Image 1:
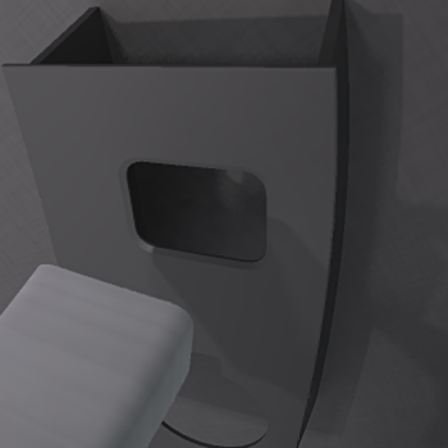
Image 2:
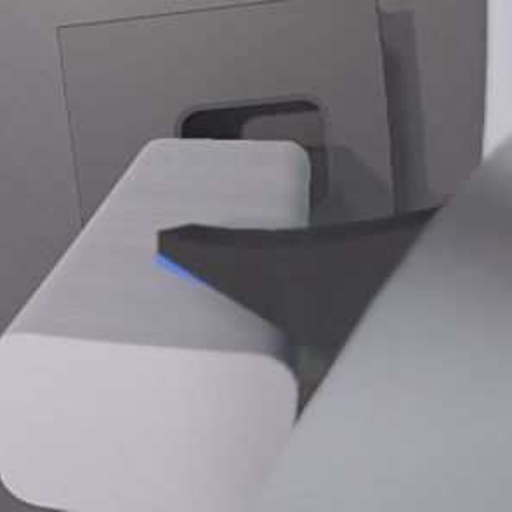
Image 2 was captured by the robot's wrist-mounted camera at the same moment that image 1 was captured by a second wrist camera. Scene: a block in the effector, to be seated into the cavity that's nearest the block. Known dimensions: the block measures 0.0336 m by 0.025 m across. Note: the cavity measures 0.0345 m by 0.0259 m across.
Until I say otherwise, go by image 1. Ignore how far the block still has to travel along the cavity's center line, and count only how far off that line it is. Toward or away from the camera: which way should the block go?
Toward the camera

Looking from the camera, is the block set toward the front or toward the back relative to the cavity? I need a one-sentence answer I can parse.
It is set toward the back.

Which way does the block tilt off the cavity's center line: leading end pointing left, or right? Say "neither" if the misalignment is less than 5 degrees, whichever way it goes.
neither

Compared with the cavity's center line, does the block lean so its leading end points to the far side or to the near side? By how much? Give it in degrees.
4 degrees to the near side

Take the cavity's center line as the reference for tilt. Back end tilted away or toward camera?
away

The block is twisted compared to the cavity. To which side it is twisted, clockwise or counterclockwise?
Clockwise

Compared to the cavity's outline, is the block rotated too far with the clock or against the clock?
with
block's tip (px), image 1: (114, 322)
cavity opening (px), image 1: (195, 215)
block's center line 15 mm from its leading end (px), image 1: (74, 382)
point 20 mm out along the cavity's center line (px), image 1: (160, 276)
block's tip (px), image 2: (223, 199)
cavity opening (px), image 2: (254, 159)
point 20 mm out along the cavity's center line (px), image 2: (247, 180)
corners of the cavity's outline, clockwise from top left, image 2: (177, 113), (321, 98), (330, 204), (189, 216)
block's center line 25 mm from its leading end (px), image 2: (207, 248)
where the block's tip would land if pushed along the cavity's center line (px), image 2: (240, 160)
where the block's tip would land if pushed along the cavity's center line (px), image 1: (181, 213)

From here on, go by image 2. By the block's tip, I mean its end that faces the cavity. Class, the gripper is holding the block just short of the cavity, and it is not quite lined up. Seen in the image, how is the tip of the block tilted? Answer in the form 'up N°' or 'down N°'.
up 4°

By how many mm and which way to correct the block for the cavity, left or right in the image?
3 mm right

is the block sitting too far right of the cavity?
no
